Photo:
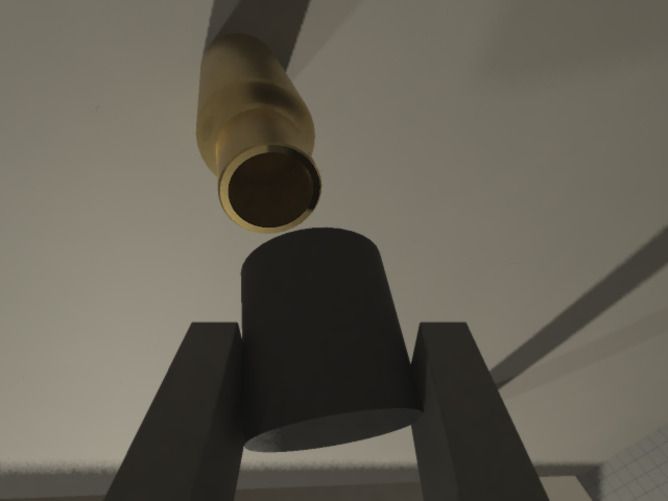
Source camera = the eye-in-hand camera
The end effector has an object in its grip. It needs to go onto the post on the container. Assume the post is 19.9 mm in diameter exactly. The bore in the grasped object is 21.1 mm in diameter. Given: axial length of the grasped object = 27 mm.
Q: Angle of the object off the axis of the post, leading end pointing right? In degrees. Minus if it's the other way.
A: 8
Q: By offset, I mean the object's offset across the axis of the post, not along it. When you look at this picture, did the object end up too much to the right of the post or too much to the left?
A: right
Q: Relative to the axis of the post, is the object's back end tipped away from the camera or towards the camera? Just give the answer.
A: away
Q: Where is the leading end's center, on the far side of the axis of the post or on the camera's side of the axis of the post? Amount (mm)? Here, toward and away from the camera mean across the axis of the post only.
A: far side, 9.2 mm
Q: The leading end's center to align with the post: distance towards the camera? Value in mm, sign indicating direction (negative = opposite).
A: 9.2
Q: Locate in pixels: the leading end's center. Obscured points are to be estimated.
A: (312, 270)
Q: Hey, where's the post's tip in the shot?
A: (271, 192)
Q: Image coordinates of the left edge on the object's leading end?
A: (243, 282)
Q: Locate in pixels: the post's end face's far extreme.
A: (284, 232)
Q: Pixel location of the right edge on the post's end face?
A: (321, 178)
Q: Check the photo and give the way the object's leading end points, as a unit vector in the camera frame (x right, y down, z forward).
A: [-0.16, -0.81, 0.56]
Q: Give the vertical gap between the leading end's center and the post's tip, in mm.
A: 14.4 mm
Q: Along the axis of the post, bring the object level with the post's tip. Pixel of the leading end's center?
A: (297, 225)
